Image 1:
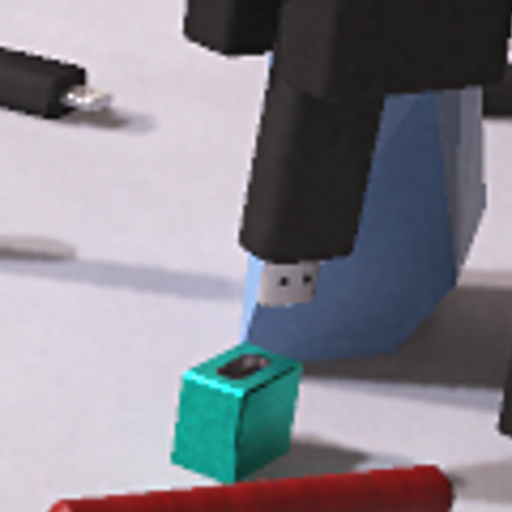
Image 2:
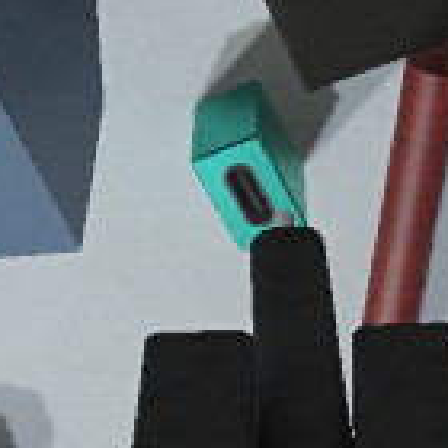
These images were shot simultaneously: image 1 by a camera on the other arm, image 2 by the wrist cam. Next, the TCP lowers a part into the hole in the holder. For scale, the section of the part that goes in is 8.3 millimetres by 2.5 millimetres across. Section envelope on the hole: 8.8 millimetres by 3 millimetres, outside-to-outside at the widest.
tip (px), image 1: (284, 301)
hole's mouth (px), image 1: (243, 366)
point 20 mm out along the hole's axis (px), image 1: (266, 218)
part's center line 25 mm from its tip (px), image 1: (322, 110)
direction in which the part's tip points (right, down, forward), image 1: [-0.10, 0.90, 0.43]
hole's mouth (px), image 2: (249, 195)
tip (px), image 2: (284, 238)
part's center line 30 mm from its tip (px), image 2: (303, 436)
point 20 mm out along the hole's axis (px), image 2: (249, 307)
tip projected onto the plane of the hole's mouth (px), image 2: (282, 184)
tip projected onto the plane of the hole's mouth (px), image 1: (272, 377)
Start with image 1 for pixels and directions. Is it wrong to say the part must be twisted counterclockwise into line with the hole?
No
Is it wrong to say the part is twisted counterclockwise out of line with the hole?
Yes
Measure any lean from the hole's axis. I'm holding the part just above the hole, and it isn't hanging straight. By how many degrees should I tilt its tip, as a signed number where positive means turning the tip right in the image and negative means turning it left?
2°
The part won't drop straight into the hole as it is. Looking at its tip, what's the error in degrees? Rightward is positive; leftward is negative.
-2°
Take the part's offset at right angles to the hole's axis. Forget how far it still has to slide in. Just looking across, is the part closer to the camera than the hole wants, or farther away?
closer
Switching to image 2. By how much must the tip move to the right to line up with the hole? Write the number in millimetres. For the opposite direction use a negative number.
-4.1
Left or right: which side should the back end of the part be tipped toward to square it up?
Left
